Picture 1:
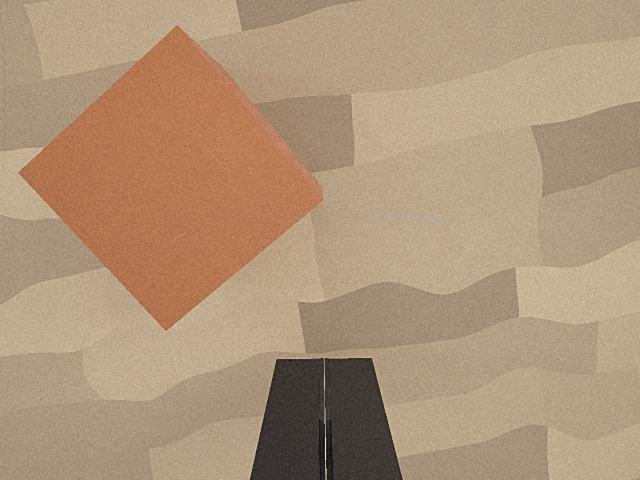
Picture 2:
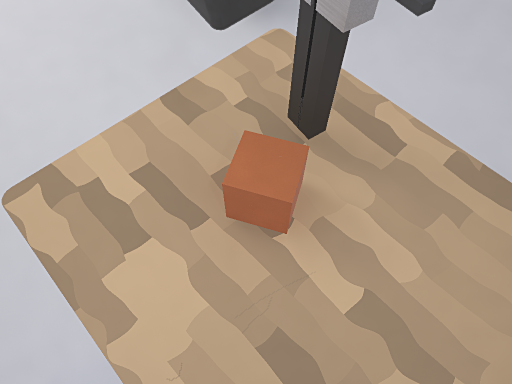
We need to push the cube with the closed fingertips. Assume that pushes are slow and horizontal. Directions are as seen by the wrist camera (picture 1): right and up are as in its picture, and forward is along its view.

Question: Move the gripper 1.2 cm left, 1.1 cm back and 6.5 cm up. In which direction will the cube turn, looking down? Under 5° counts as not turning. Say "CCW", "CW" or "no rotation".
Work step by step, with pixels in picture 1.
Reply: The push goes from [324, 384] to [276, 139].
In picture 1, it goes mostly up.
The center of mass is at [198, 181]. Projected to the push's height, it's at [205, 179].
The push's line passes right of the center of mass.
Pushing up, right of the center of mass, turns it counterclockwise.
Answer: CCW

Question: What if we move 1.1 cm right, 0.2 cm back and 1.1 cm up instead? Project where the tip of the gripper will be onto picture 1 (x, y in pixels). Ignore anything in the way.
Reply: [365, 348]
